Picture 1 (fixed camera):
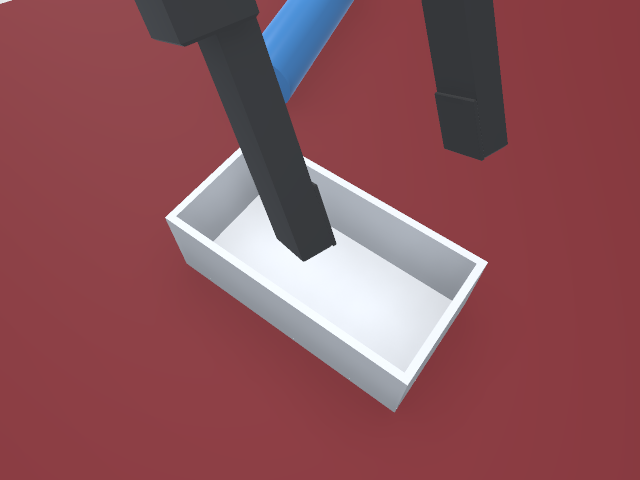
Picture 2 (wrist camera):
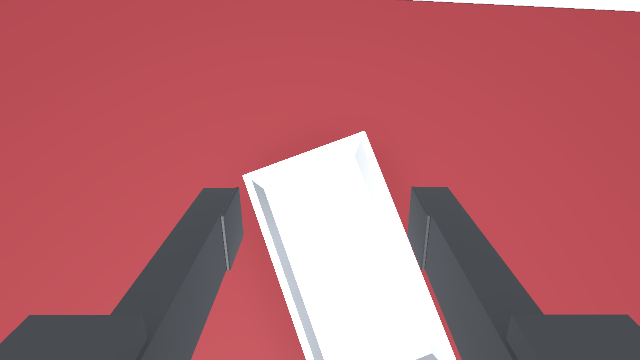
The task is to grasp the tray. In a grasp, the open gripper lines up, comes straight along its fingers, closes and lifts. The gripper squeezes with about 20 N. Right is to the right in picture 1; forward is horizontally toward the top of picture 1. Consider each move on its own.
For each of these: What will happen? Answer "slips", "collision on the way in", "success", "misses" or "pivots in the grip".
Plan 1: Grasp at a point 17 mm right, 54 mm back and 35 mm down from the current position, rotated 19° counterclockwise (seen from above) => misses
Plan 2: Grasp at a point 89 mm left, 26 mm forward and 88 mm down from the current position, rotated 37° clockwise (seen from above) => success
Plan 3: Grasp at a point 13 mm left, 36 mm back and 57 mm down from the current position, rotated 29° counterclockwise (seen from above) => misses
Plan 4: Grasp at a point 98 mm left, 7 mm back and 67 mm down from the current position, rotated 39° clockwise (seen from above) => collision on the way in
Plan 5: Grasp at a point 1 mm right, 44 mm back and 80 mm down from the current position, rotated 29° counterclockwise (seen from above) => success
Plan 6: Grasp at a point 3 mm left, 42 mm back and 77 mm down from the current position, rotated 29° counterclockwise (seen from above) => success
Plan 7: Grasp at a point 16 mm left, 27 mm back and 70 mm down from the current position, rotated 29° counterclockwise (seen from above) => success
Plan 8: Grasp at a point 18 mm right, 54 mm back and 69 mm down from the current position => slips
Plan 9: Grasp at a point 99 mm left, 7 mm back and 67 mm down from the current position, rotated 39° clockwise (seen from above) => collision on the way in
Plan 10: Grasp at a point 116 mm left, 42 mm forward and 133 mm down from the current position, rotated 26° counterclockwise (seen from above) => collision on the way in
